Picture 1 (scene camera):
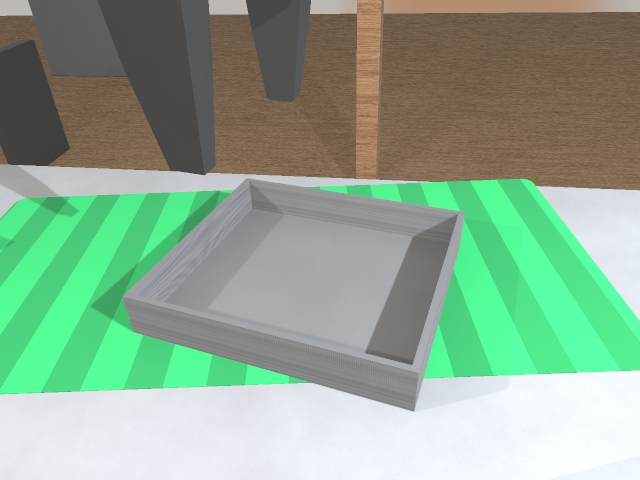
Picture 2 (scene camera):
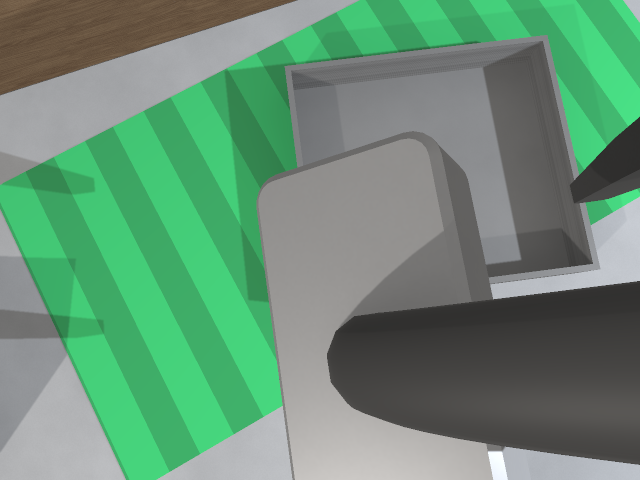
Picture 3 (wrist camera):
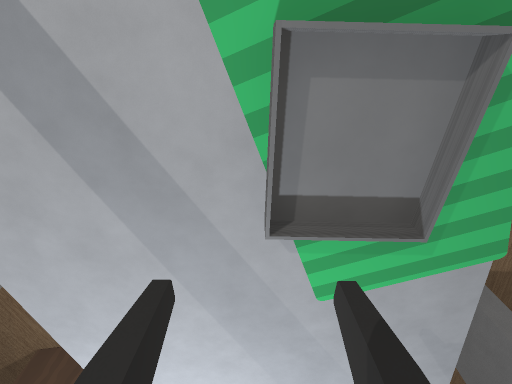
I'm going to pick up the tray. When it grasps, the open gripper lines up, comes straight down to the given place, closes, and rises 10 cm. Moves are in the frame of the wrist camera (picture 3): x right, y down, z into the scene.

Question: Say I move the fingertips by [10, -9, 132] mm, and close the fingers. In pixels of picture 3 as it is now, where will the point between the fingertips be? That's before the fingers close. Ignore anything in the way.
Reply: [265, 226]

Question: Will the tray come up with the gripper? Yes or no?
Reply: No
